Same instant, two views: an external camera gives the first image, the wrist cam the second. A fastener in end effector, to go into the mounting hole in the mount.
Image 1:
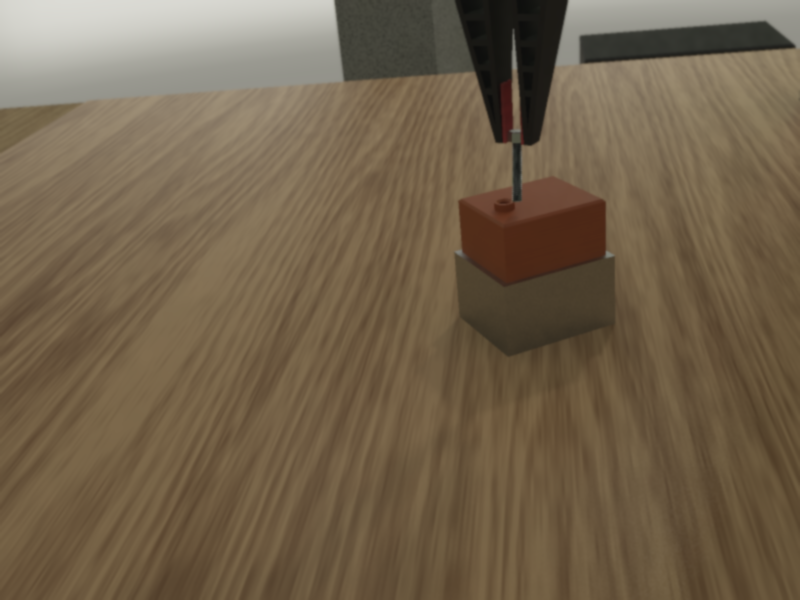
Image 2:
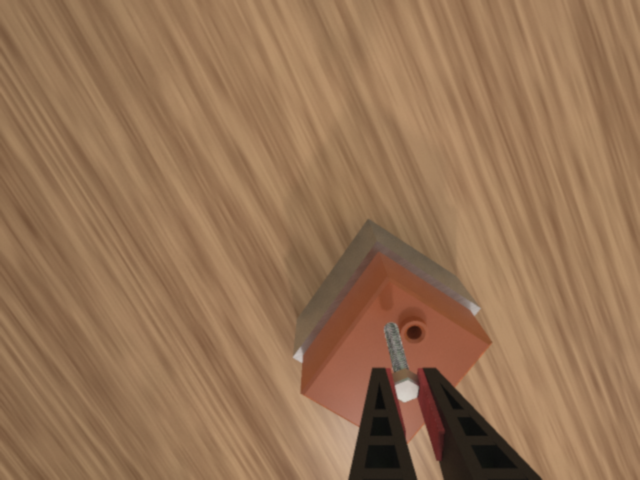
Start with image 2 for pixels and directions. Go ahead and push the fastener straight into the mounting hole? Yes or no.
No. Tilt the fastener's rear end 5 degrees towards the camera, pivoting on its tip. Shift the fastener 7 mm right and 7 mm away from the camera. Then guide it straight in.
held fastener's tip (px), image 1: (517, 200)
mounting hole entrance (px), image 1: (504, 201)
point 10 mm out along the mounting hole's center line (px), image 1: (503, 182)
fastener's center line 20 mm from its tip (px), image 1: (517, 160)
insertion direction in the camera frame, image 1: [0.10, 0.90, 0.42]
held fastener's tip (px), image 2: (390, 327)
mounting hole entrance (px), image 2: (414, 334)
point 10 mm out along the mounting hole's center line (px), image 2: (420, 347)
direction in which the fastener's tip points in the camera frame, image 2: [0.00, -0.37, 0.93]
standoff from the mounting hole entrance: 2 mm
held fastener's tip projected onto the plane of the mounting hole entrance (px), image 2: (389, 324)
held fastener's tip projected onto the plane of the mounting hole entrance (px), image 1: (517, 205)
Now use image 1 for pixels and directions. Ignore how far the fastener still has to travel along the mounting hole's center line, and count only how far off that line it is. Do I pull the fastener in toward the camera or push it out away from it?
Push it out away from the camera, 8 mm.
